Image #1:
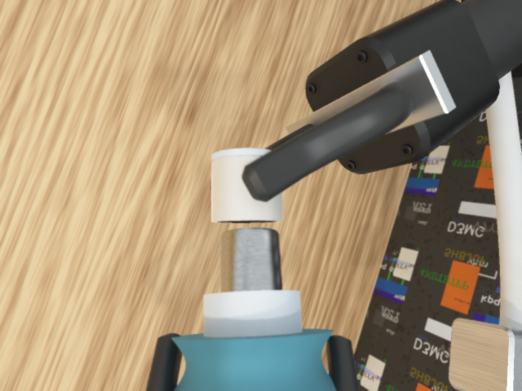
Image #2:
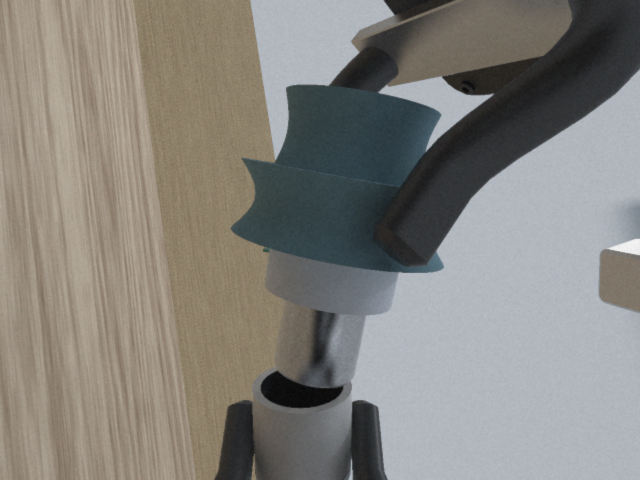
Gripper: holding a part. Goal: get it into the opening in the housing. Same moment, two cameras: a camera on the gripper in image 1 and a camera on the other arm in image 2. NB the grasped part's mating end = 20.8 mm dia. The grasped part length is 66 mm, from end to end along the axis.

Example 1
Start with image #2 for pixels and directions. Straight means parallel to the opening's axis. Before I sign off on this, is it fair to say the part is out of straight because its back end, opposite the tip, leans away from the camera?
Yes
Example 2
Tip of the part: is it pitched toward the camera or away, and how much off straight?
Toward, 3°
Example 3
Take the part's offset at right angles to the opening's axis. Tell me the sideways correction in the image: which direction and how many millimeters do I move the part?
Left, 3.1 mm
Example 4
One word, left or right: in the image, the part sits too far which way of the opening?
right
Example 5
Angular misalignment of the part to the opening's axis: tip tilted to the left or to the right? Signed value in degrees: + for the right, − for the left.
-10
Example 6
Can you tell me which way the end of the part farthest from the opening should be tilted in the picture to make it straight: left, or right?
Left
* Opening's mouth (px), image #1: [247, 221]
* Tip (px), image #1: [249, 233]
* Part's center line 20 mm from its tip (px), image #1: [251, 292]
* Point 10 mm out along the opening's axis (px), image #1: [247, 250]
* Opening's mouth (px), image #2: [302, 385]
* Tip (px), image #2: [313, 369]
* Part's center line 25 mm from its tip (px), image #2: [331, 274]
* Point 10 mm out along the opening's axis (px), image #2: [301, 348]
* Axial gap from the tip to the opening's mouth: 4.2 mm
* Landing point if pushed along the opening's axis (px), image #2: [314, 384]
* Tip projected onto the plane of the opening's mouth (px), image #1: [249, 221]
